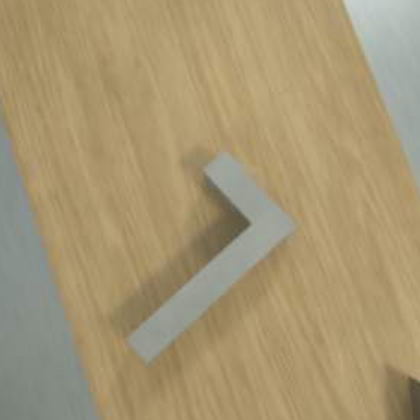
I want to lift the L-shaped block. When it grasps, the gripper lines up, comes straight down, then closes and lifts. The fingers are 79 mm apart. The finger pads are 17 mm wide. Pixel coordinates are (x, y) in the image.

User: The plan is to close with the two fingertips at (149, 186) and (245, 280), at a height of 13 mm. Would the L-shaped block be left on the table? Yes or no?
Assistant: No
